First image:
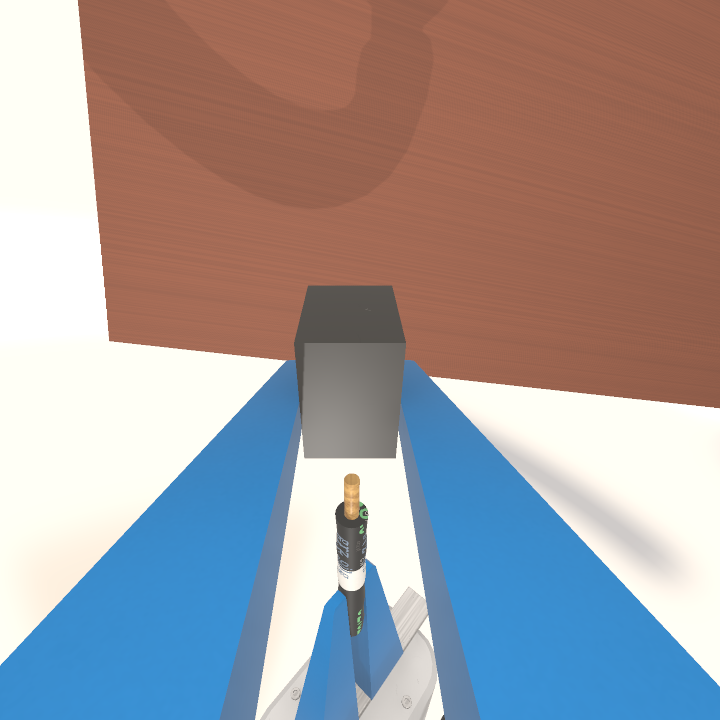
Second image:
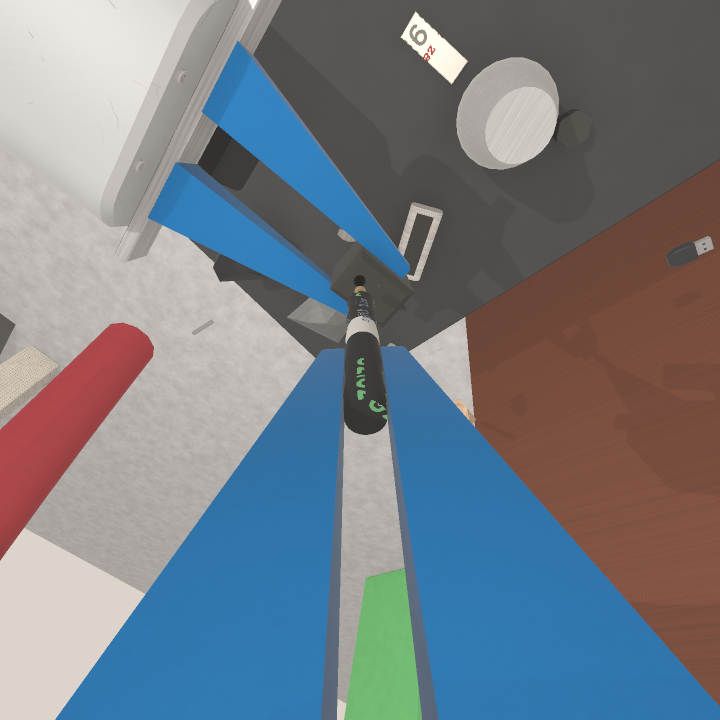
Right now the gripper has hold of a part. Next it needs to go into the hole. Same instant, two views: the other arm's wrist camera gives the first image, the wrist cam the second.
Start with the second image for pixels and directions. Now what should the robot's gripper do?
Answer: It's lined up and straight, so slide it straight in.
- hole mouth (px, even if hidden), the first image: (352, 443)
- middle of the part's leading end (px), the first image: (351, 479)
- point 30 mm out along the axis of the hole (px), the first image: (351, 517)
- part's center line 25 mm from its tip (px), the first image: (351, 534)
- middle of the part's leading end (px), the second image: (360, 291)
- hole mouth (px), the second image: (359, 281)
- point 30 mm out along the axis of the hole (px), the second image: (360, 306)
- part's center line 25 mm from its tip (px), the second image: (361, 314)
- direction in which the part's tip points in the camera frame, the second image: [0.01, -0.49, 0.87]
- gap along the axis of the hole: 13 mm
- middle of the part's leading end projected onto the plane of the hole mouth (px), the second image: (359, 281)
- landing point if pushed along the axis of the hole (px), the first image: (352, 443)
